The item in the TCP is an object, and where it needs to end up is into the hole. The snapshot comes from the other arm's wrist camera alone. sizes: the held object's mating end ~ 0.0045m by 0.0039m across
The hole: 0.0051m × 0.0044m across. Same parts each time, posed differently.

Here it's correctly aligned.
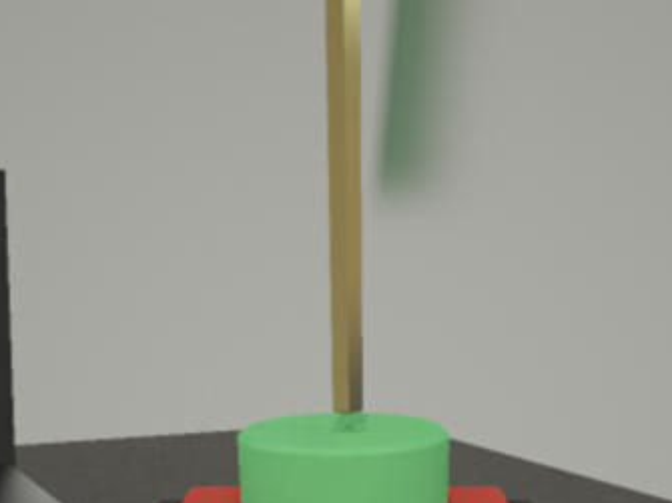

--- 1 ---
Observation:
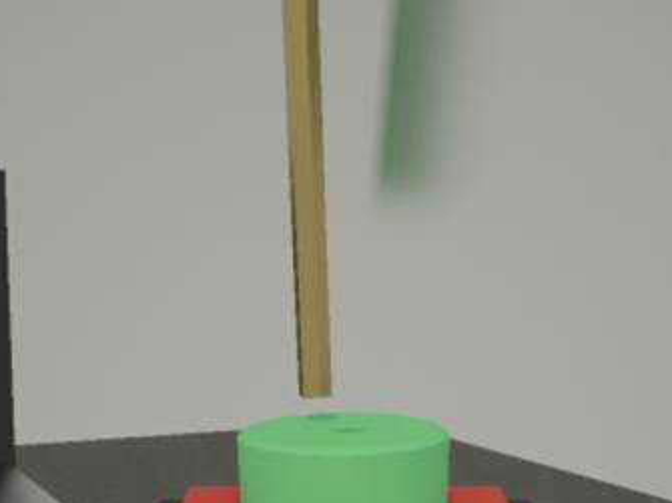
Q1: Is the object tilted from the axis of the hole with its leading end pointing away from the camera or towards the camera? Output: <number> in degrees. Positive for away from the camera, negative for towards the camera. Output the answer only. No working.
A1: -3

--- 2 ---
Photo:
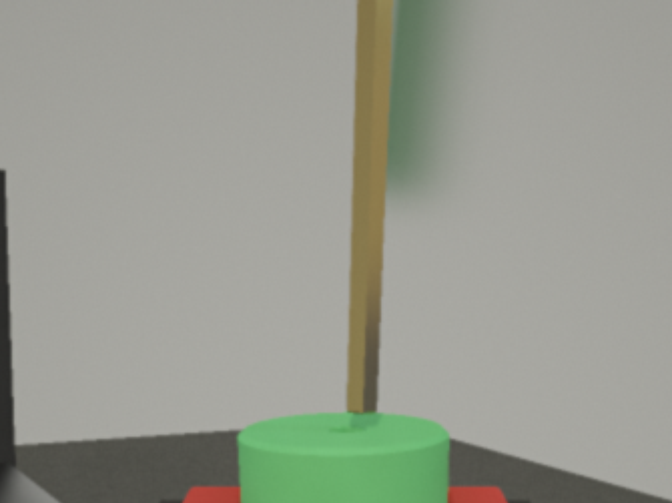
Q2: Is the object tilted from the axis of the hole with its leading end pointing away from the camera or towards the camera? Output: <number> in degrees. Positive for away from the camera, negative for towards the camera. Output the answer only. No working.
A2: 1

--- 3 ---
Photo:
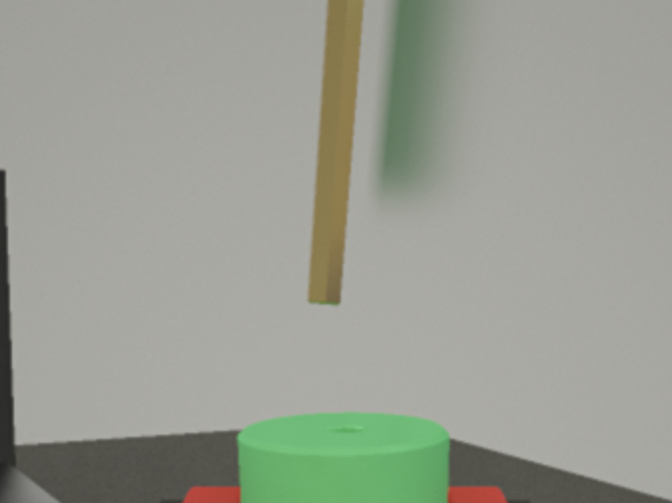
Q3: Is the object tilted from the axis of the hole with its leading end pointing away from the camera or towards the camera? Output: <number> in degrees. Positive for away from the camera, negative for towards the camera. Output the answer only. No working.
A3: -1
